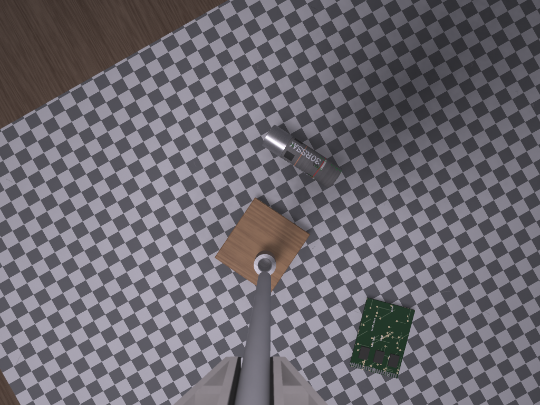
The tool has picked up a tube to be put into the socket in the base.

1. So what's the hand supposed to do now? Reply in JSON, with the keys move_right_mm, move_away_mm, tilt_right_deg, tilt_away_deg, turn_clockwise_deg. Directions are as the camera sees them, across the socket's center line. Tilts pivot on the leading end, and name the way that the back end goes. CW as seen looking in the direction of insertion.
{"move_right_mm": -0.5, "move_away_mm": -5.3, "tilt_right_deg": 1, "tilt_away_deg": 0, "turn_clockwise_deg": 0}
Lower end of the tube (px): (264, 277)
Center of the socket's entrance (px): (264, 265)
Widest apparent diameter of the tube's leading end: 13 px
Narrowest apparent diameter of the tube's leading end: 13 px
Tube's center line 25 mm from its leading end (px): (263, 291)
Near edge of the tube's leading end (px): (265, 271)
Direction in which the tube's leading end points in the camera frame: [0.01, 0.01, 1.00]
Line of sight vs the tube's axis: 20°

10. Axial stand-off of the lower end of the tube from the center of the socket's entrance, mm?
Can't tell exactly from this far: roughly 7 to 26 mm. A closer look would help.
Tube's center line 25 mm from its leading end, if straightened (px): (263, 292)
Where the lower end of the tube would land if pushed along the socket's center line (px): (265, 271)
